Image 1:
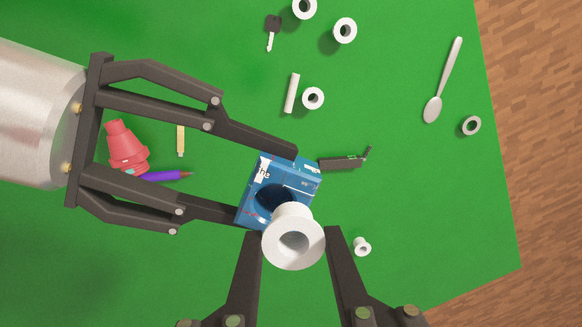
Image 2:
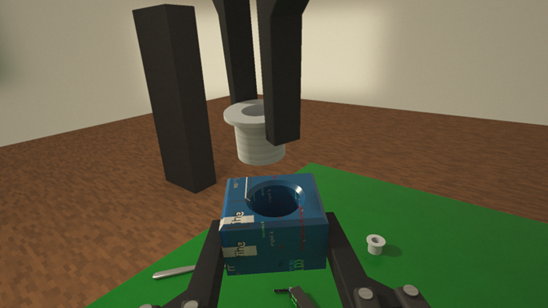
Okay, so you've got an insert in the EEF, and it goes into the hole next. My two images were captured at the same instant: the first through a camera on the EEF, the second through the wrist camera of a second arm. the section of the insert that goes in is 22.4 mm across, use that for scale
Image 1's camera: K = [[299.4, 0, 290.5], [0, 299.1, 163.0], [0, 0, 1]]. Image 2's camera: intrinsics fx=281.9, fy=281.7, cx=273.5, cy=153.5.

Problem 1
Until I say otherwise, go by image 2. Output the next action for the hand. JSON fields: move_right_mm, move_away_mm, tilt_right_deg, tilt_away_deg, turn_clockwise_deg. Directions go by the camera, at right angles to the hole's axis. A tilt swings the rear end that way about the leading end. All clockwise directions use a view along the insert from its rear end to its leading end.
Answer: {"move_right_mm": 5.0, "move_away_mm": -9.5, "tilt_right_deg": 0, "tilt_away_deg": -1, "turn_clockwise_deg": 0}
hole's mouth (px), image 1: (273, 205)
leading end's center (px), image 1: (292, 220)
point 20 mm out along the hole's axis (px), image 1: (272, 222)
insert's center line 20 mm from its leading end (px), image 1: (293, 242)
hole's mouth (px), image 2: (275, 196)
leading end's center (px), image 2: (261, 153)
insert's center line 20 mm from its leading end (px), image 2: (258, 113)
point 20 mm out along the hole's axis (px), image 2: (273, 161)
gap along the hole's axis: 19.2 mm
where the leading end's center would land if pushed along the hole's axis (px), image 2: (264, 186)
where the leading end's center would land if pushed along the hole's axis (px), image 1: (291, 203)

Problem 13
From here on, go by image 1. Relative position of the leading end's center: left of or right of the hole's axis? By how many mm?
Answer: right, 10.6 mm

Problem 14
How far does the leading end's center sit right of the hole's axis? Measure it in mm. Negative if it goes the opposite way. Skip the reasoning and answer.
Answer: 10.6
